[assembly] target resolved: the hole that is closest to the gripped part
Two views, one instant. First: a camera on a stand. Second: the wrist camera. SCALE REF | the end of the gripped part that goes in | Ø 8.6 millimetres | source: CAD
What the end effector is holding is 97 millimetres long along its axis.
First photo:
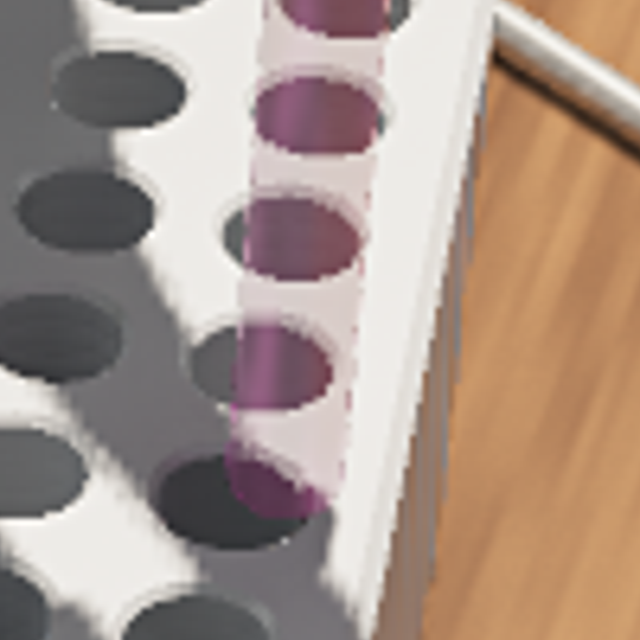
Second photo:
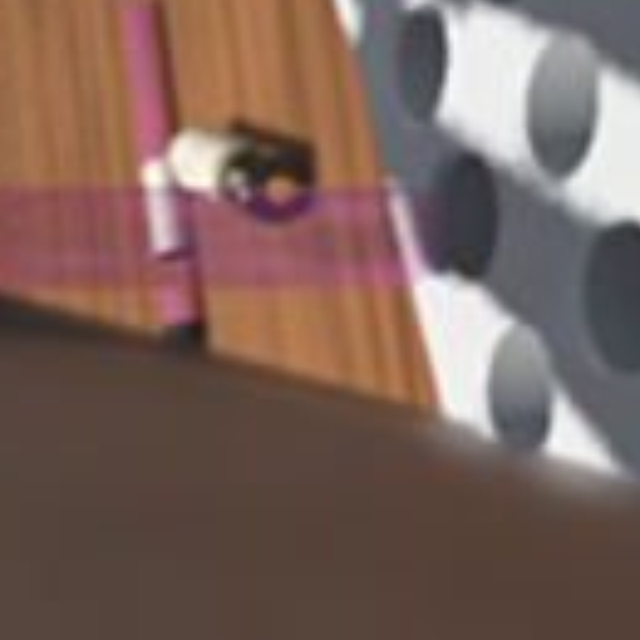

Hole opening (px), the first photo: [230, 495]
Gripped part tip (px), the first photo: [284, 485]
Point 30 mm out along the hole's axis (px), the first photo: [256, 169]
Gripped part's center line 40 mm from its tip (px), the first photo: [322, 41]
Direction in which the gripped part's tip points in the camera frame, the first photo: [-0.02, 0.77, 0.64]
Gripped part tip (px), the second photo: [417, 238]
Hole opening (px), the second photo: [460, 217]
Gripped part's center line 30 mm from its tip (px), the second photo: [62, 238]
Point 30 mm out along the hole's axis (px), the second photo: [96, 217]
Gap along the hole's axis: 2.0 mm
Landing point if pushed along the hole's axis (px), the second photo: [440, 238]
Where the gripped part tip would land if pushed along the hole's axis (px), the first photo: [282, 505]
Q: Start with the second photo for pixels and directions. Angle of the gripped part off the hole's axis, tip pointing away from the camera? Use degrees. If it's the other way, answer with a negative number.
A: 0
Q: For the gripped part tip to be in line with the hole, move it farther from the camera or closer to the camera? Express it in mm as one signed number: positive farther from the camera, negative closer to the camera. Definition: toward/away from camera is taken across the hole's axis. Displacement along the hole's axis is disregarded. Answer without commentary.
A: -3.5
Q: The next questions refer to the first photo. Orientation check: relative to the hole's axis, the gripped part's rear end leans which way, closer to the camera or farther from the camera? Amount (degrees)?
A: 0 deg
